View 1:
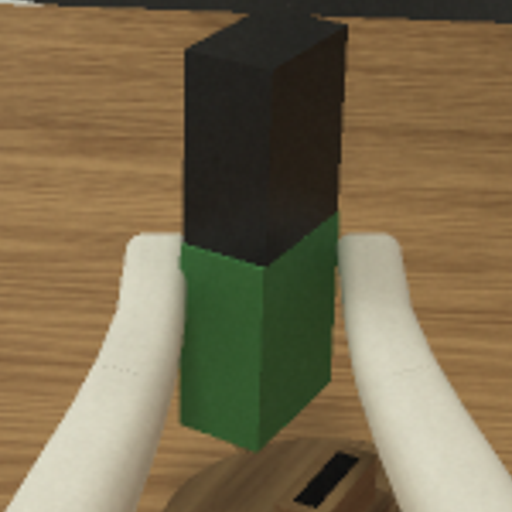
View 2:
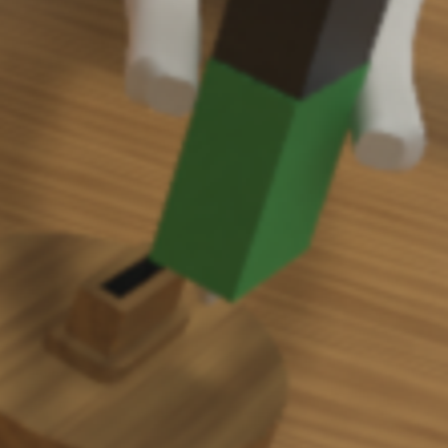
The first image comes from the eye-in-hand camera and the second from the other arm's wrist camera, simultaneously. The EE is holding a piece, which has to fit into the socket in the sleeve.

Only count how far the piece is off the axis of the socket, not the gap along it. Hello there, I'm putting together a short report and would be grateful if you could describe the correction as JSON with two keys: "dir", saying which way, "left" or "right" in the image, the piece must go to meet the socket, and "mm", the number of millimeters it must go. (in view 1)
{"dir": "right", "mm": 9.5}

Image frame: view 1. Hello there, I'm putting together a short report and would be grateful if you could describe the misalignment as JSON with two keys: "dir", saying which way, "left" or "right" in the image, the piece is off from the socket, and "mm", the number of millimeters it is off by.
{"dir": "left", "mm": 9.5}

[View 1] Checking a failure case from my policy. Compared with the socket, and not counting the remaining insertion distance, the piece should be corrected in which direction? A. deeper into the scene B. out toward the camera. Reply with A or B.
B

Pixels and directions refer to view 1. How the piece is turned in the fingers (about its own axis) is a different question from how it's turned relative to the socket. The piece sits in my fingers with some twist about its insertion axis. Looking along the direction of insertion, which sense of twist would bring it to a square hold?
Counterclockwise
